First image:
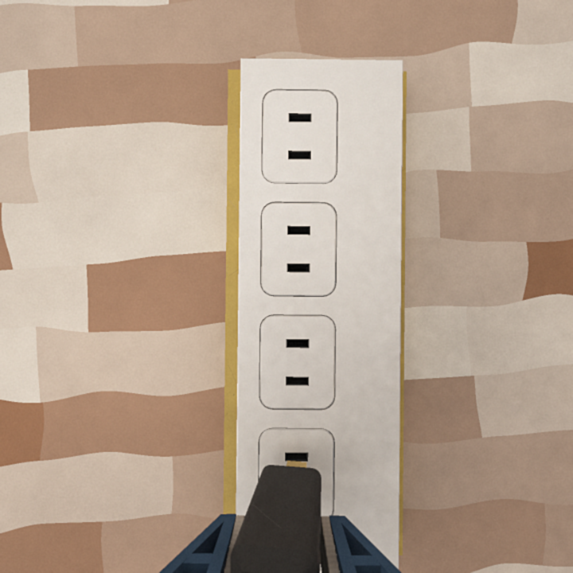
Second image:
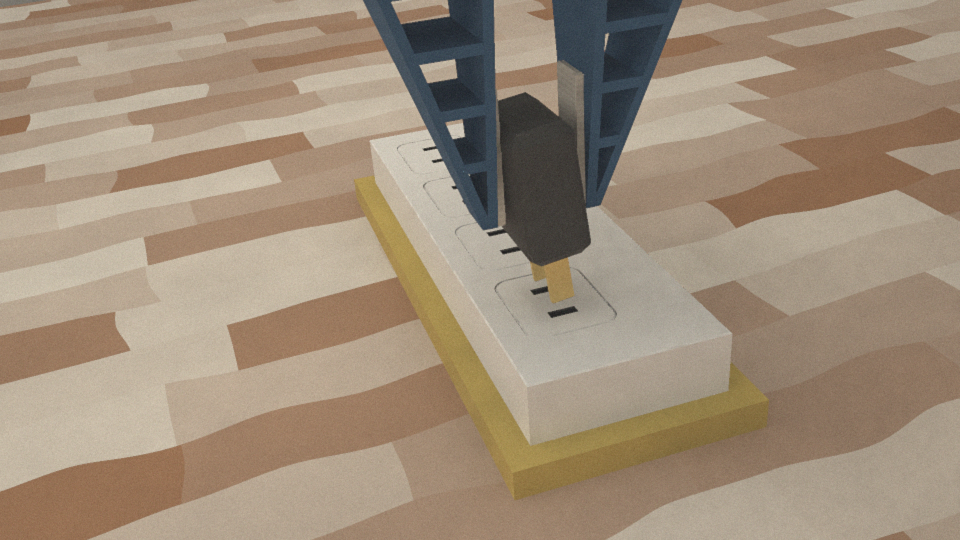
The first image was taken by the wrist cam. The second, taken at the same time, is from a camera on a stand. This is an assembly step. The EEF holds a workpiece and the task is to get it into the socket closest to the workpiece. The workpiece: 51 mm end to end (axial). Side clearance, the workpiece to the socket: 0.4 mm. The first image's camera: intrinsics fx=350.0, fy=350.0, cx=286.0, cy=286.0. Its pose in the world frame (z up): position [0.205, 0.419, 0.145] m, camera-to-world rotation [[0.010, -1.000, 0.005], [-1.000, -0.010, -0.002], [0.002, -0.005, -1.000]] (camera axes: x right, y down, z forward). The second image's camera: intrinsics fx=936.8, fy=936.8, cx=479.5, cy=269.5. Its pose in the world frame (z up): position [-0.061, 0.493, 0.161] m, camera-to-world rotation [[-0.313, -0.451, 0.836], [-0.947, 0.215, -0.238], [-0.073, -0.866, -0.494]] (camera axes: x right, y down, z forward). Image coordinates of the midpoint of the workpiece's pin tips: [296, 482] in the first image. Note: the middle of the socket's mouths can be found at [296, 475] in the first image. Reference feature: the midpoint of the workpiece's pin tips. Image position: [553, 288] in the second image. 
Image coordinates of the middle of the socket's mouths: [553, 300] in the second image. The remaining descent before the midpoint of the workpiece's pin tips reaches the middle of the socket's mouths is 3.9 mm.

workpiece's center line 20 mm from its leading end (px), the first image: [289, 523]
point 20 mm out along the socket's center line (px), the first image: [298, 514]
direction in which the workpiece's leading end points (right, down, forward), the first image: [0.12, 0.01, 0.99]
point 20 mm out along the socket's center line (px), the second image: [551, 235]
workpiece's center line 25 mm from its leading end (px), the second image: [538, 207]
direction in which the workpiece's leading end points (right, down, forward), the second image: [0.19, 0.84, 0.51]
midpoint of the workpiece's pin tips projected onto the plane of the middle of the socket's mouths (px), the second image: [554, 300]
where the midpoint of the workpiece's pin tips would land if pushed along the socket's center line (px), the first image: [296, 476]
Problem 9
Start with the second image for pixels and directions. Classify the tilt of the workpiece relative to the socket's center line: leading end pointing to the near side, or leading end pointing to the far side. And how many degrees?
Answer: far side, 2°
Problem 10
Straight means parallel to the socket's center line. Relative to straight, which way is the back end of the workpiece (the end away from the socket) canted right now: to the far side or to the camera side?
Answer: Camera side
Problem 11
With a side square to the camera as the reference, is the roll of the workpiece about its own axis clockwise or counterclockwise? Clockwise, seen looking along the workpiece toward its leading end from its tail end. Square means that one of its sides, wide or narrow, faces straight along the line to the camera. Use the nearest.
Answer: counterclockwise
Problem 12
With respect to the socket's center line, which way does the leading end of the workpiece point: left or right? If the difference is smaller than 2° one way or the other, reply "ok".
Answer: right
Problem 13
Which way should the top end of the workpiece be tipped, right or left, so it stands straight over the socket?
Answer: It should be tipped right.
